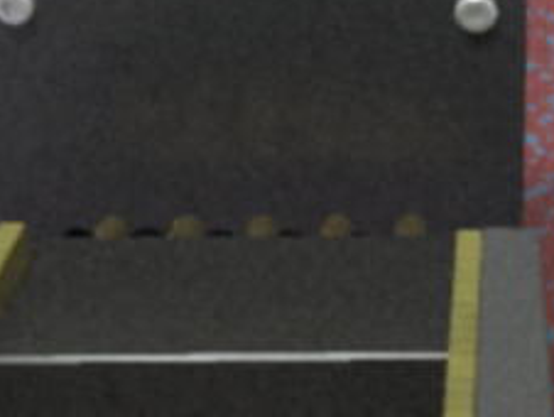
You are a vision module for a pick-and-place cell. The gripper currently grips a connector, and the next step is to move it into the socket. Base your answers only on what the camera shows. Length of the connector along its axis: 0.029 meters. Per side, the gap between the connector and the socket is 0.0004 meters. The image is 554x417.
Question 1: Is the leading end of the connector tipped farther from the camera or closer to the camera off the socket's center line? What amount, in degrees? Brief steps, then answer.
If it were straight, the connector would be seen about 37° from end-on
It's seen about 31° from end-on
Its back end leans 37 - 31 = 6° closer to the camera, so its leading end points farther from the camera
Answer: 6 degrees farther
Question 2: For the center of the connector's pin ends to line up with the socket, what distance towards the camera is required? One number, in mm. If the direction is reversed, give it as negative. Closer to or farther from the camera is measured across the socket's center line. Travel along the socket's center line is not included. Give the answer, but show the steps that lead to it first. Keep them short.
Leading end at (262, 228), socket at (219, 247)
Gap along the axis ≈ 6.9 mm
Pushed straight in, it lands at (273, 191)
Its miss has a component of 68.6 px closer to the camera
Scale that way ≈ 7.42 px/mm
Offset = 68.6 / 7.42 = 9.2 mm
Answer: -9.2
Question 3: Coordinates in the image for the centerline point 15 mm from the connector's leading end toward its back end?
(241, 308)
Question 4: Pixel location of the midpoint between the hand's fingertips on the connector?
(247, 317)
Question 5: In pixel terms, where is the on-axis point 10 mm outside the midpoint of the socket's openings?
(200, 305)
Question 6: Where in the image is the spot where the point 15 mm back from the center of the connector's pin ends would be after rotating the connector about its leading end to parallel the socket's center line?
(235, 322)
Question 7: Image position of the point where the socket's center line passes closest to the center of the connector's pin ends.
(206, 286)
